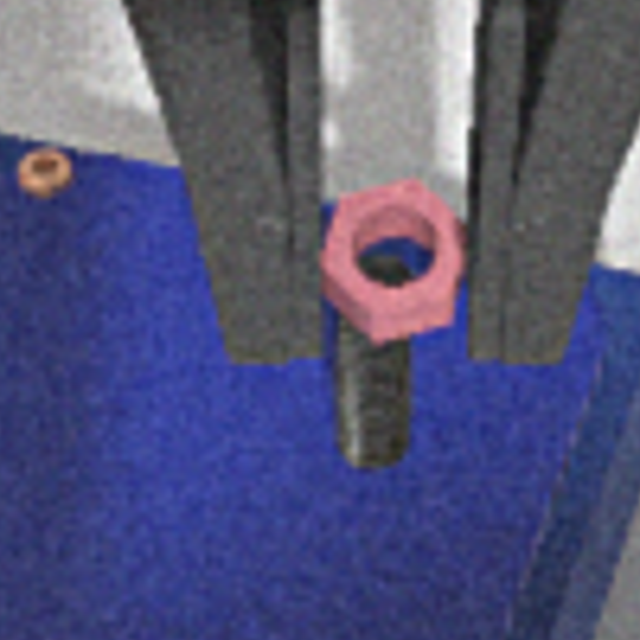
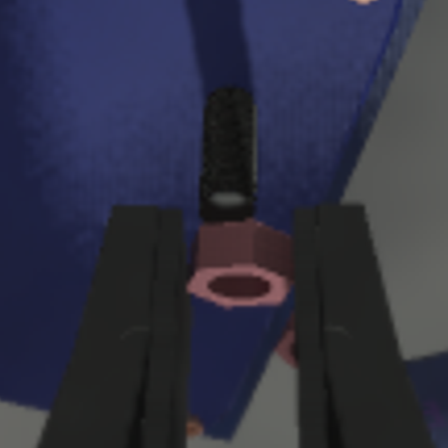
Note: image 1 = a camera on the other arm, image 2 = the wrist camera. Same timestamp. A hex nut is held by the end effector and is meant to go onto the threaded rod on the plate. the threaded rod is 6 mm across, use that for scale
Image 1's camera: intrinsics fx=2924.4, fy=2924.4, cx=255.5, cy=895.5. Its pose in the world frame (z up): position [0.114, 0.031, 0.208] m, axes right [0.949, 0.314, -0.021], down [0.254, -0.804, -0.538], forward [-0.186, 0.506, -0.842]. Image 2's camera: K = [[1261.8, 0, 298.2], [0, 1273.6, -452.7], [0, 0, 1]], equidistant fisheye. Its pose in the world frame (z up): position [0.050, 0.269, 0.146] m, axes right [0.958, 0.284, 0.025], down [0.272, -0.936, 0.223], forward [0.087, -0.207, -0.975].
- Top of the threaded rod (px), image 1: [376, 279]
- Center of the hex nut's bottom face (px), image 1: [396, 276]
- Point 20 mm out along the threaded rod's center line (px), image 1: [380, 71]
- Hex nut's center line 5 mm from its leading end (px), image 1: [395, 246]
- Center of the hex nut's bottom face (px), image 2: [241, 241]
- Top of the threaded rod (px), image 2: [227, 213]
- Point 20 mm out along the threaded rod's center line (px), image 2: [222, 359]
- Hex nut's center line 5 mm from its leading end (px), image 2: [239, 285]
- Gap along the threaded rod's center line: 2.3 mm
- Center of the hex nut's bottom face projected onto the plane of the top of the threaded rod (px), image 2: [241, 226]
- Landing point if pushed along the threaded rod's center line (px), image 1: [395, 298]
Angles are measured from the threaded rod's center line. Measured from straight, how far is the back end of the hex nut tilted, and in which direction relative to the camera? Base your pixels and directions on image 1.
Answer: 20°, toward the camera
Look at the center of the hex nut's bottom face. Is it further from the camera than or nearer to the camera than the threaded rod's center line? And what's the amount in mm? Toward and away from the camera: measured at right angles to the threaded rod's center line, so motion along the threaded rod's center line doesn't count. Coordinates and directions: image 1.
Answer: Nearer, 1.9 mm
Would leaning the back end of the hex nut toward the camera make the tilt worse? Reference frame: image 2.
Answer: No
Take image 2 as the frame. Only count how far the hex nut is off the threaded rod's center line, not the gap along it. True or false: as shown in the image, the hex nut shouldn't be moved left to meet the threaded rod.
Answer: False
